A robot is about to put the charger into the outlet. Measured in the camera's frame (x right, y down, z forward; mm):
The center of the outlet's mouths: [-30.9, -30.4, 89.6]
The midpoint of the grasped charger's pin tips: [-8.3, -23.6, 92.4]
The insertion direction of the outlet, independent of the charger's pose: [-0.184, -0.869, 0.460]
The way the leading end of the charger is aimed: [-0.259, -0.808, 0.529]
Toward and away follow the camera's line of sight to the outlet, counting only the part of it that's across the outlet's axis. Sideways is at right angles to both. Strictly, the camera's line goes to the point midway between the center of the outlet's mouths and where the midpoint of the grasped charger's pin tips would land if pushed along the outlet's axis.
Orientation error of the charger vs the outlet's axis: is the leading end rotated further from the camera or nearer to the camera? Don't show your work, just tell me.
Further

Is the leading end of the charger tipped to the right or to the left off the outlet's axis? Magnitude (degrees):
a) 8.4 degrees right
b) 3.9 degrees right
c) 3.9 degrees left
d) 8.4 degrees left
c

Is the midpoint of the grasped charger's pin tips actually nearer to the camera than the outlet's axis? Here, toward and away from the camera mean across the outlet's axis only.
No

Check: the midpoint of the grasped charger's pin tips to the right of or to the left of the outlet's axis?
Right
